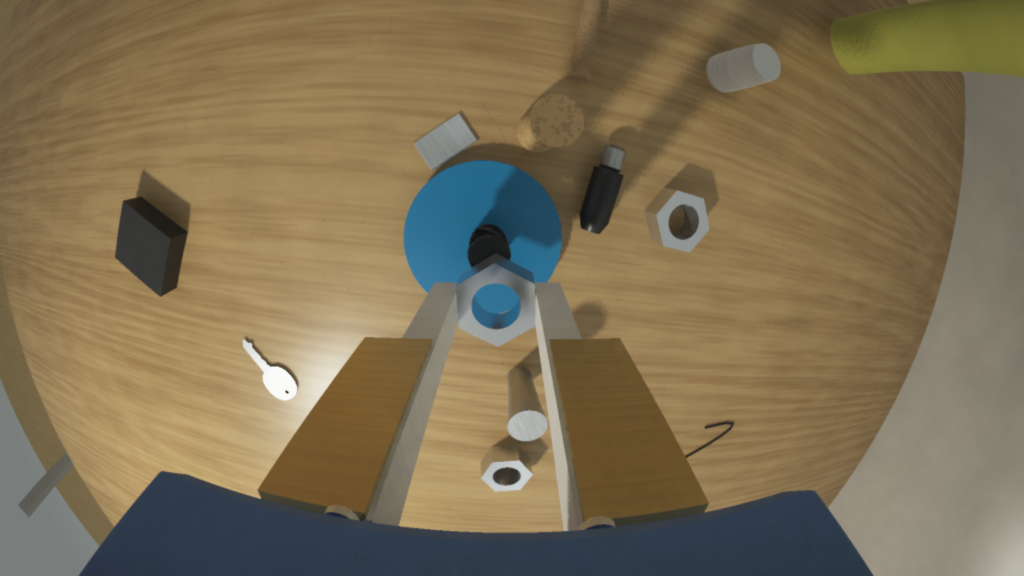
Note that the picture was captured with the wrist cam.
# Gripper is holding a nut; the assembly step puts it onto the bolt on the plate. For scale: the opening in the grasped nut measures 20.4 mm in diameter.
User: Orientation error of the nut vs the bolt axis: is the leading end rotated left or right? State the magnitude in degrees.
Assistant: right, 4°

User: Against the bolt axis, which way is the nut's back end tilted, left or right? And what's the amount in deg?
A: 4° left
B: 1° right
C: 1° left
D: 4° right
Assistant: A

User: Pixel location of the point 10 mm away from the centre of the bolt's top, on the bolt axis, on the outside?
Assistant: (489, 262)

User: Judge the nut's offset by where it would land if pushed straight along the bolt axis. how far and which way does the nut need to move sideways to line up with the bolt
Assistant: 2.2 mm left

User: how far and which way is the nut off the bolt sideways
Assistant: 2.2 mm right

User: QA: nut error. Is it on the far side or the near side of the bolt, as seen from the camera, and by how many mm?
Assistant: Far side, 16.4 mm

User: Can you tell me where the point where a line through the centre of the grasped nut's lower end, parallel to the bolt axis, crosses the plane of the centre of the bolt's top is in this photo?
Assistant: (497, 290)

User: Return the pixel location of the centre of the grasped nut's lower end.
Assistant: (497, 292)

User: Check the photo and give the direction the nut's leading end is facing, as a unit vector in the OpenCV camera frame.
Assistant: [0.00, -0.33, 0.94]

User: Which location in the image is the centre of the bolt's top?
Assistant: (489, 256)

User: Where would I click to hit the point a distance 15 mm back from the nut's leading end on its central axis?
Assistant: (496, 305)

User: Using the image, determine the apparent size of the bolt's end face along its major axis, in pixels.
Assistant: 40 px

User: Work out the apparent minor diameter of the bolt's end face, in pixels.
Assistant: 39 px

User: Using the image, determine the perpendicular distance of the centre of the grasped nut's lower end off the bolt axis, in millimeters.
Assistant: 16.5 mm
